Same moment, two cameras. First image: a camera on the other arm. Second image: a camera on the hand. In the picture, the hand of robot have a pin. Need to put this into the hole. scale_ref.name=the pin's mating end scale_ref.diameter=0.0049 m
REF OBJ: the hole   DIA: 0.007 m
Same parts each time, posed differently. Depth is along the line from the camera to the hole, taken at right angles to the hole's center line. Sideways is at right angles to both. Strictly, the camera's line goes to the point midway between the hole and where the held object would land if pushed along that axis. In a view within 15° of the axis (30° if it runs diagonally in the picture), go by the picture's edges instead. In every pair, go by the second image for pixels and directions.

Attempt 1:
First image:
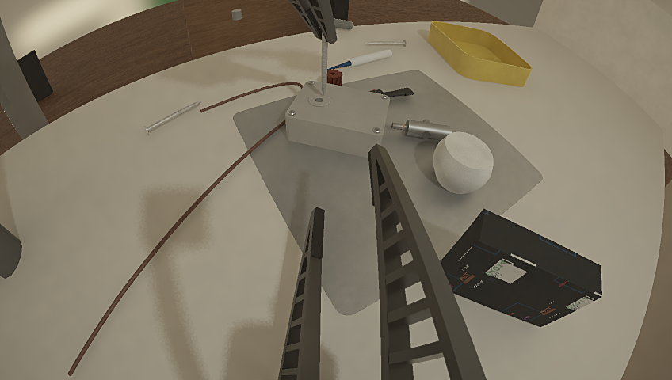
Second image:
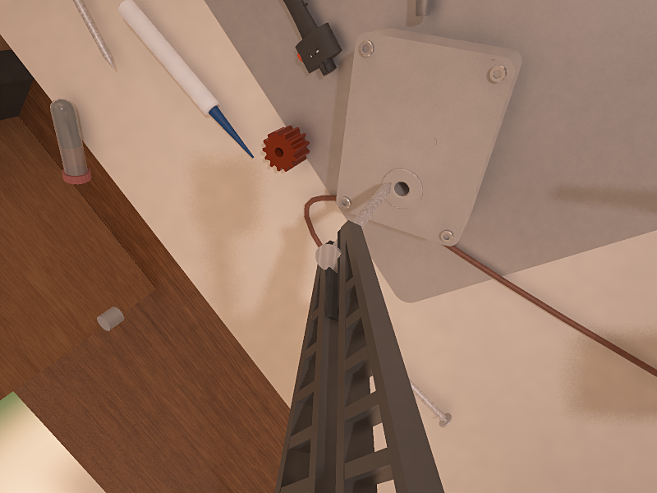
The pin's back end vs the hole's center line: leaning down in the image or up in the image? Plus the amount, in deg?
Down, 1 degree
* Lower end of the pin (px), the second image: x=390, y=182
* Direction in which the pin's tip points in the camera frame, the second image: [0.42, -0.50, 0.76]
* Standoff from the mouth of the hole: 2.1 mm

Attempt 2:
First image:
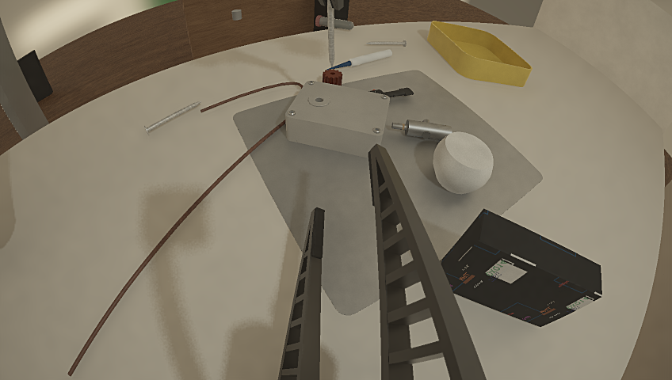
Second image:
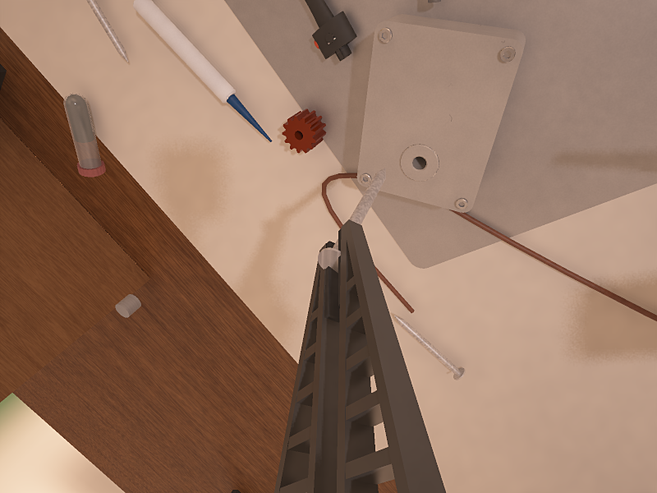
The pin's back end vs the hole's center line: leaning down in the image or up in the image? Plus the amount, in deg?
Down, 4 degrees
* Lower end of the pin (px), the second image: x=385, y=168
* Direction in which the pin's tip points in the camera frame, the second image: [0.36, -0.60, 0.71]
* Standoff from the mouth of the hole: 28.8 mm

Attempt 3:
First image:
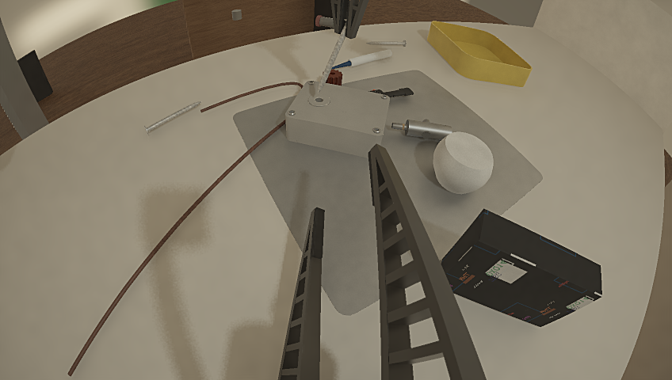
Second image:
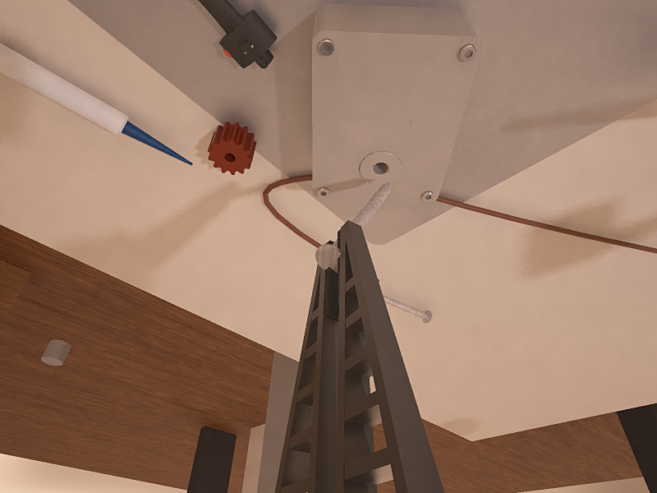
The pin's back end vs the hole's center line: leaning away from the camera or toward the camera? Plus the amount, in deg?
Toward, 20 degrees
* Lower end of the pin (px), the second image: x=390, y=182
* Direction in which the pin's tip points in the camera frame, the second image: [0.42, -0.50, 0.76]
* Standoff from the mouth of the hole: 9.1 mm

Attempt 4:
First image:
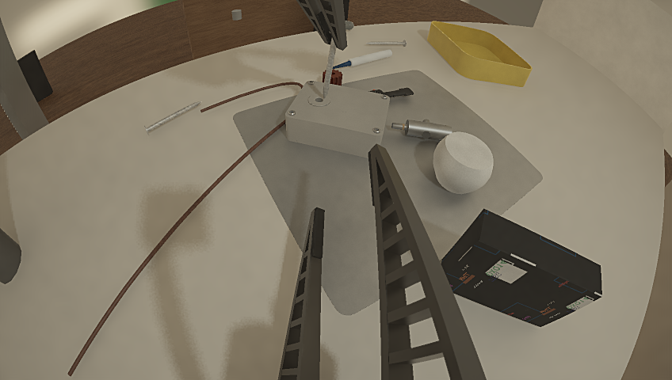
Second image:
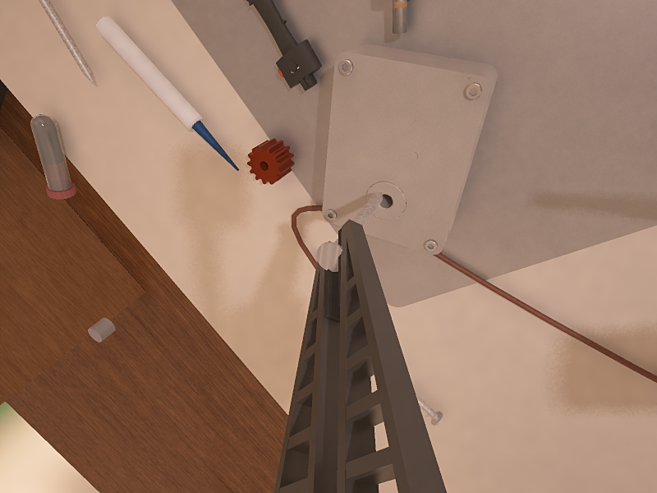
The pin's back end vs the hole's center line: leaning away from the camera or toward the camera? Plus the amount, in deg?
Toward, 7 degrees
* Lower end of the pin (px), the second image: x=381, y=193
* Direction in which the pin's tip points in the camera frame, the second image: [0.35, -0.43, 0.83]
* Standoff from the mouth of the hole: 0.2 mm
